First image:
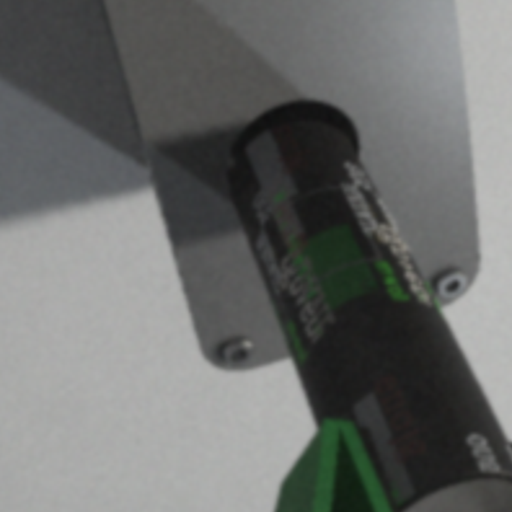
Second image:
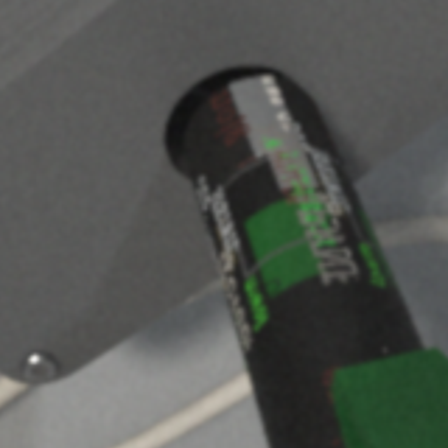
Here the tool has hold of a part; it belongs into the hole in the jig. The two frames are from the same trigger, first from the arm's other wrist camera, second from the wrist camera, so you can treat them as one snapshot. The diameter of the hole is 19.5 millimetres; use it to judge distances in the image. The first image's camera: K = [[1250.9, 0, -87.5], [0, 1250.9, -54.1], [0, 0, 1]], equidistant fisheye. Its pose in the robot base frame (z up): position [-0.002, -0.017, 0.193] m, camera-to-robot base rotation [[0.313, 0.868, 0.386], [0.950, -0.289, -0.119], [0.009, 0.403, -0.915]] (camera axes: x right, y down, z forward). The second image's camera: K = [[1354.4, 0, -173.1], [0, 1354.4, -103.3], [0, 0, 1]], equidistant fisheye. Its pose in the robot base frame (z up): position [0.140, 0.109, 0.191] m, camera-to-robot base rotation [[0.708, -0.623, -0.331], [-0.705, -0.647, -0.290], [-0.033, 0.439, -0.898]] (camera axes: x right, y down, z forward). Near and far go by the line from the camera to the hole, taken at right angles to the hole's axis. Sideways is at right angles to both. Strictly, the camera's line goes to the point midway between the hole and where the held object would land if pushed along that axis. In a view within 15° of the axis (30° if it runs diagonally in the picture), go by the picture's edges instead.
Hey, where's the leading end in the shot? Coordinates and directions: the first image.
[292, 175]
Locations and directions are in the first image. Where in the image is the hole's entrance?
[294, 159]
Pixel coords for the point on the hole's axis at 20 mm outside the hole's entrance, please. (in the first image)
[335, 246]
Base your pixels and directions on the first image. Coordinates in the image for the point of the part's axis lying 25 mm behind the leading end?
[345, 288]
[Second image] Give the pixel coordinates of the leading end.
[251, 134]
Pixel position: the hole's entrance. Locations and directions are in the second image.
[237, 128]
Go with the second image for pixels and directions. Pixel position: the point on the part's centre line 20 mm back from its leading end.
[289, 235]
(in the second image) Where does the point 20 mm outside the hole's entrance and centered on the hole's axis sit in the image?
[274, 228]
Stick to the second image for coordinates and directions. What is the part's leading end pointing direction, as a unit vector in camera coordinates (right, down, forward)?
[0.03, -0.44, 0.90]
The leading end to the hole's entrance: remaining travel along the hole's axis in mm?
1.7 mm
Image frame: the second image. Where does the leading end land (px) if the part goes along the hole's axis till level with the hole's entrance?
[248, 127]
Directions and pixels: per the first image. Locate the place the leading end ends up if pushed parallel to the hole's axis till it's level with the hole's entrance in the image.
[289, 168]
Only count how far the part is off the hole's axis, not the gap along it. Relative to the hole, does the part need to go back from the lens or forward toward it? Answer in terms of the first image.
Forward toward the lens, 1.0 mm.
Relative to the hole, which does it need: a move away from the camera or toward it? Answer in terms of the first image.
toward
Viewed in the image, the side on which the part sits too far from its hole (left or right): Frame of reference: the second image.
Right
